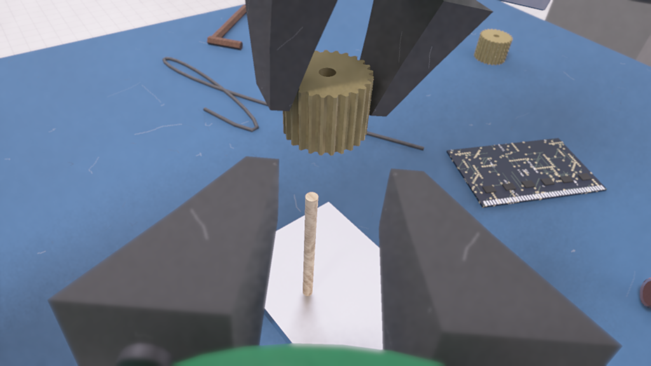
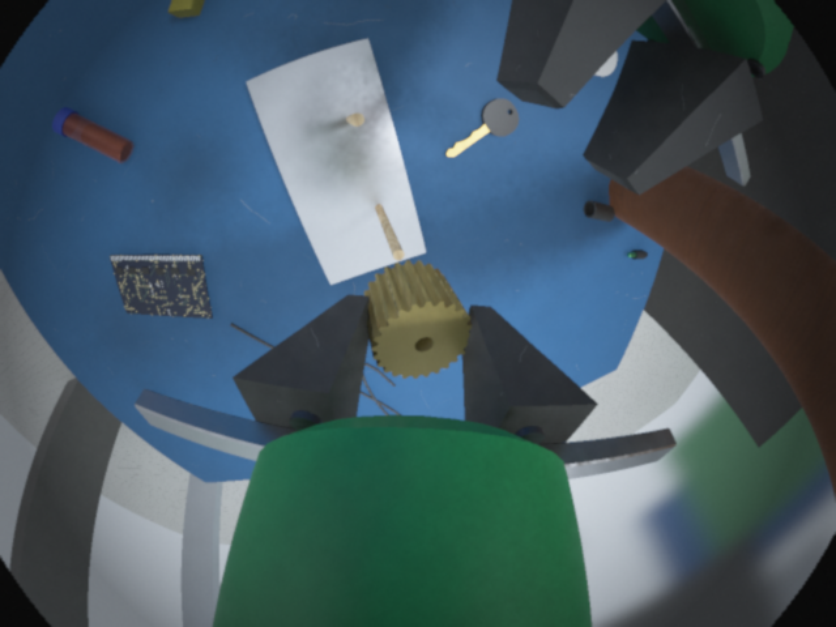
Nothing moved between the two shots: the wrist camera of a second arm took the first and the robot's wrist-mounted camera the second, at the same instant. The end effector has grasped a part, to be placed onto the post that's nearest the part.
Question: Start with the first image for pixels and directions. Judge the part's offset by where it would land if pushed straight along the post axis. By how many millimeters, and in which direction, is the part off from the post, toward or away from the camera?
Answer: 0.9 mm away from the camera
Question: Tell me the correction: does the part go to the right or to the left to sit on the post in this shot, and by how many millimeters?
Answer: To the left, 3.4 millimeters
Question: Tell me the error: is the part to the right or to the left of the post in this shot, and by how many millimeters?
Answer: To the right, 3.4 millimeters
